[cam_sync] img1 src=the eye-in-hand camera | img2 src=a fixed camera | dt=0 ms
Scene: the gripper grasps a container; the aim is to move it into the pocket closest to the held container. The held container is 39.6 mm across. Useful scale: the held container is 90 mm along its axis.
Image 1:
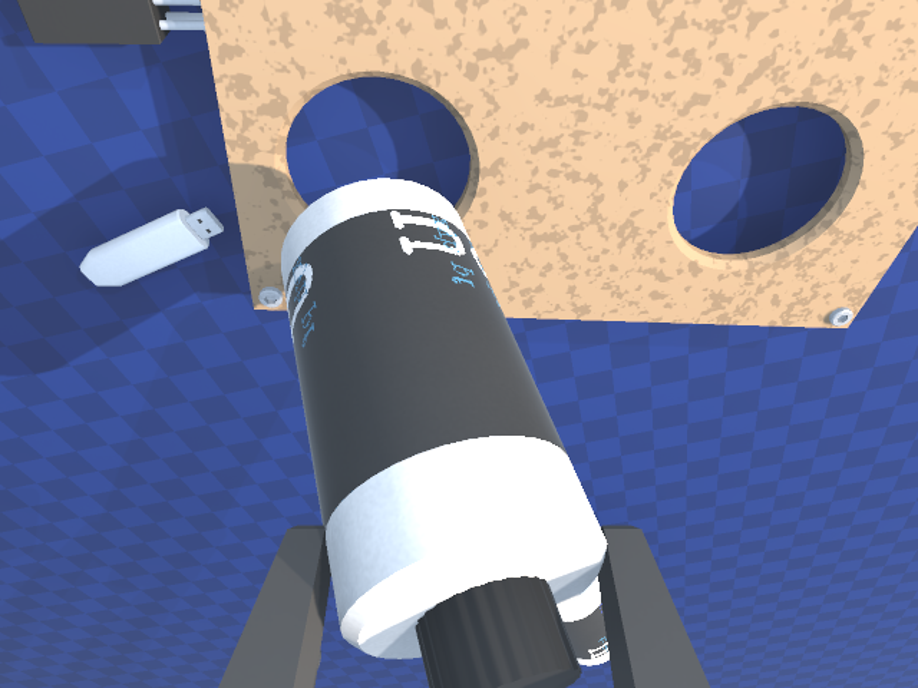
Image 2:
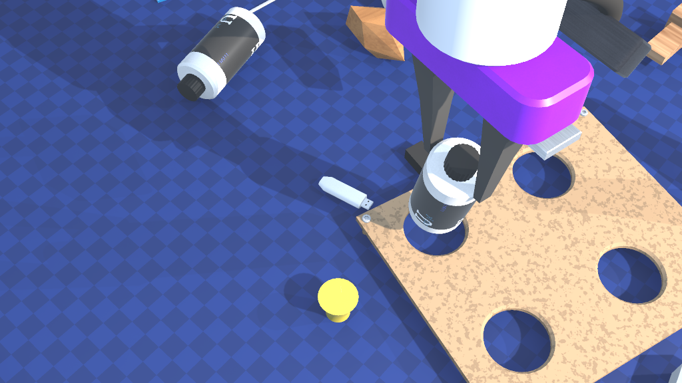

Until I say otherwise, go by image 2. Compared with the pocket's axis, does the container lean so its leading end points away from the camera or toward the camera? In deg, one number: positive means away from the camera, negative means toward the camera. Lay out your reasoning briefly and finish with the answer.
Leading end at (436, 207)
50 mm back along its center line: (450, 182)
If it were straight, that would be at (445, 165)
The difference has a component of 14.2 px toward the camera
At about 1.27 px/mm, that's 14.2 / 1.27 = 11.2 mm
Its back end leans asin(11.2 / 50) = 13° that way, so its leading end points away from the camera
Final answer: 13
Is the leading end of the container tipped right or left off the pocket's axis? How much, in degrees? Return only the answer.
left, 6 degrees
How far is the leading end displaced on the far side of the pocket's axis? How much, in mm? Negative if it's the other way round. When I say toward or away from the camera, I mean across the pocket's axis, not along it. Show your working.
Image 2: leading end at (436, 207), pocket at (434, 226)
Image 1: leading end at (374, 251), pocket at (378, 173)
Let g be the gap along the axis, d the offset away from image 2's camera, and s the offset to the right in image 2
s ≈ -1.8 mm
In image 2 it looks 13.4 mm out along the axis: 0.53 g + 0.85 d = 13.4
In image 1 it looks 16.3 mm out along the axis: 0.49 g - 0.57 d - 0.66 s = 16.3
Solving: g = 28.5 mm, d = -2.0 mm
Final answer: -2.0
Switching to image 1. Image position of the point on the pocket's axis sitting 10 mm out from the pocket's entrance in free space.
(377, 195)
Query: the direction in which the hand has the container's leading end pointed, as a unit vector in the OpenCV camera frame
[-0.28, -0.74, 0.61]
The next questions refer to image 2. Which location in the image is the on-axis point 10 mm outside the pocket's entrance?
(436, 219)
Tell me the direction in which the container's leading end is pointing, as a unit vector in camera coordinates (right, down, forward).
[-0.06, 0.33, 0.94]
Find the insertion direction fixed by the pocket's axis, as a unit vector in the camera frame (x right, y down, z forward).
[-0.01, 0.55, 0.83]
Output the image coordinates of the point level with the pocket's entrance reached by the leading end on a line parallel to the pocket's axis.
(431, 228)
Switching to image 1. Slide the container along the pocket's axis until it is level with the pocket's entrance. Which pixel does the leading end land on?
(379, 183)
